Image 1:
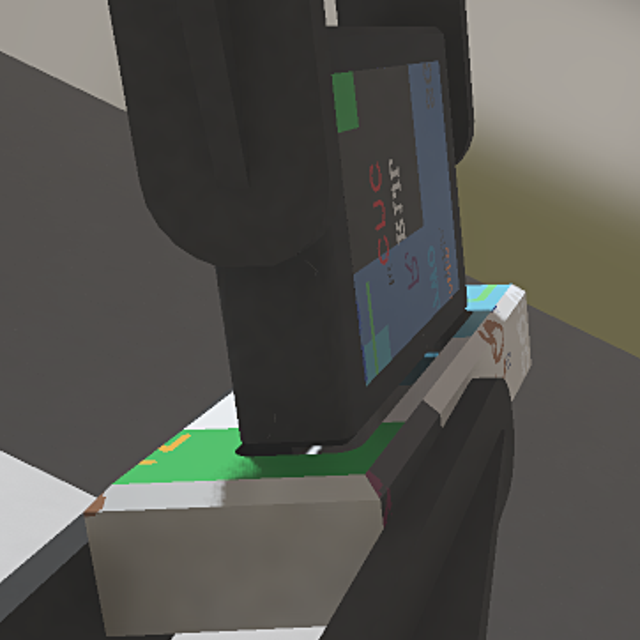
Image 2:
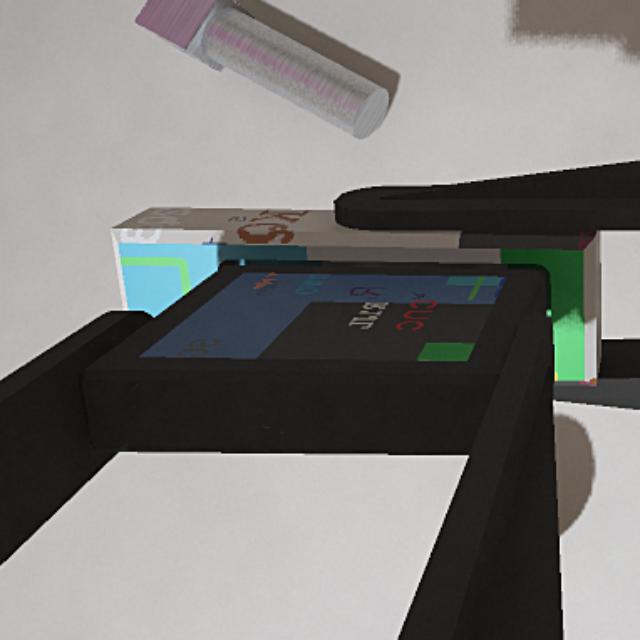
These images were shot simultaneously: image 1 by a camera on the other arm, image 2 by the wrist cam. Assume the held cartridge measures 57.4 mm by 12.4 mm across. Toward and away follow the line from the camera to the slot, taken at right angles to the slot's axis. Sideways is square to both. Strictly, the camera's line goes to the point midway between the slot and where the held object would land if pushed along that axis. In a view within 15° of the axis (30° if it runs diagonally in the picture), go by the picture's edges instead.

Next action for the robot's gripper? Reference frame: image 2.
It's lined up and straight, so slide it straight in.
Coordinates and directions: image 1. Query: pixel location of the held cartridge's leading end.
(376, 367)
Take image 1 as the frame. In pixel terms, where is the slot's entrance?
(377, 368)
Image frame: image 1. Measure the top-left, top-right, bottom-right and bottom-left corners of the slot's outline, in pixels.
(226, 457), (390, 311), (476, 309), (357, 452)
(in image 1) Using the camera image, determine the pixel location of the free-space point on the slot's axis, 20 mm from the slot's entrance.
(360, 223)
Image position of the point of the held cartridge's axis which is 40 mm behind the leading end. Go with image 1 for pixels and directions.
(343, 66)
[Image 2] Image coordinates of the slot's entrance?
(386, 298)
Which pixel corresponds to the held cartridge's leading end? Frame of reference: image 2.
(386, 298)
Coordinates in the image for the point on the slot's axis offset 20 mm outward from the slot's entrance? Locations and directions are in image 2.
(351, 342)
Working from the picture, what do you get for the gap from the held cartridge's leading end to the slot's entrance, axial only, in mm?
0.1 mm
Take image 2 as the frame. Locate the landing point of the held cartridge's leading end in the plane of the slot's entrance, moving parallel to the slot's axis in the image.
(386, 298)
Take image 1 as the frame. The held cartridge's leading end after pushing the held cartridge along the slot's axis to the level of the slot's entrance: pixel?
(377, 368)
